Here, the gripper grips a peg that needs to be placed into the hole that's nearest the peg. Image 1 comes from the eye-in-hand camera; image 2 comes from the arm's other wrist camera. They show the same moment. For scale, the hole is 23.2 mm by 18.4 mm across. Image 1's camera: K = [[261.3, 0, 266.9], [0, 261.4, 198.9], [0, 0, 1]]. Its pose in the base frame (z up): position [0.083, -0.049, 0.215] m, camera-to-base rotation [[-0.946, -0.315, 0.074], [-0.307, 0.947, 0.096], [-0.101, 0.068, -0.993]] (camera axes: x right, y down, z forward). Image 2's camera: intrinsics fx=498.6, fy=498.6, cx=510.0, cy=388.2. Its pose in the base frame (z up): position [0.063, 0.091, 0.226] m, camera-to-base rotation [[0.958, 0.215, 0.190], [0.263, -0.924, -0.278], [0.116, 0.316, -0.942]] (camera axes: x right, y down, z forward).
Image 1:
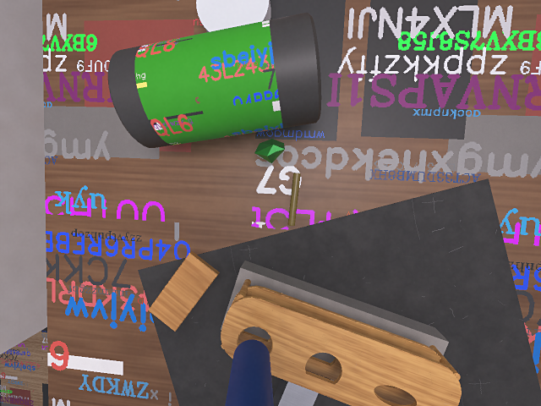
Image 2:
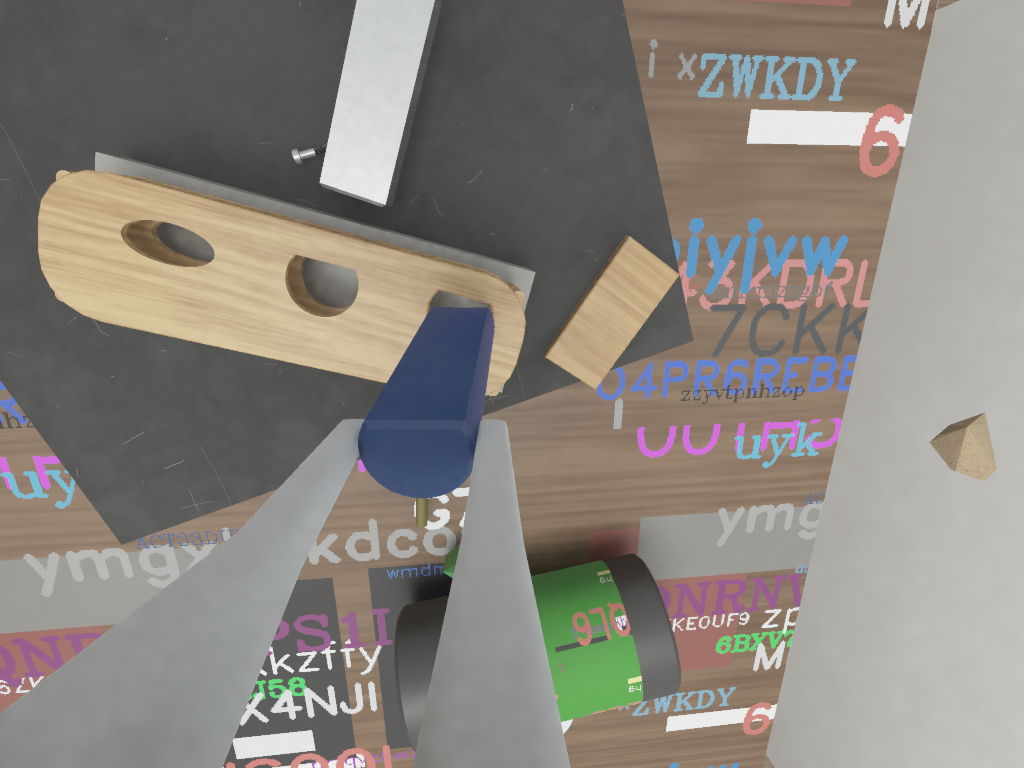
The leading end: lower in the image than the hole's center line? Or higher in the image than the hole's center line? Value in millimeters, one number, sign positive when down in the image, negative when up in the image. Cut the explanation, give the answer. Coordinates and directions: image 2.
0.4
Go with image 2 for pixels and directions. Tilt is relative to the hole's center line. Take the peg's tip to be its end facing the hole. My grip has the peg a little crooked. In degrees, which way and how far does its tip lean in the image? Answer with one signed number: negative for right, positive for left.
-8°
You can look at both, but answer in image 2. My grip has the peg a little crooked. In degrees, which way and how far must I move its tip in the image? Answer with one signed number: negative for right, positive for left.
8°
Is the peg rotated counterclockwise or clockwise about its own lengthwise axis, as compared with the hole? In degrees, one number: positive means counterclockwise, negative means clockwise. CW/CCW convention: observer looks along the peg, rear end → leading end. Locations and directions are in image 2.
16
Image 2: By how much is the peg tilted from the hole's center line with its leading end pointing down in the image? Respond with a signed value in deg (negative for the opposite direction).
-6
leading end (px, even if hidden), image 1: (251, 357)
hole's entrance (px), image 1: (254, 343)
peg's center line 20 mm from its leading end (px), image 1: (250, 378)
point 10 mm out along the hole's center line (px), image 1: (252, 353)
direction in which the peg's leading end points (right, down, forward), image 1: [-0.04, 0.03, 1.00]
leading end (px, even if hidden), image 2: (461, 325)
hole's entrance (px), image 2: (460, 316)
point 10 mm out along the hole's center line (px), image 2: (461, 321)
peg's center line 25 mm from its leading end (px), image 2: (451, 351)
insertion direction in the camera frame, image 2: [-0.12, -0.32, 0.94]
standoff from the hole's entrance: 13.6 mm
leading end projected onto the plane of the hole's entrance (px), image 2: (460, 317)
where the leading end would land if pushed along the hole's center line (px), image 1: (254, 343)
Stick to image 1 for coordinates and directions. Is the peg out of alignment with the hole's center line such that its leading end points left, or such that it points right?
left
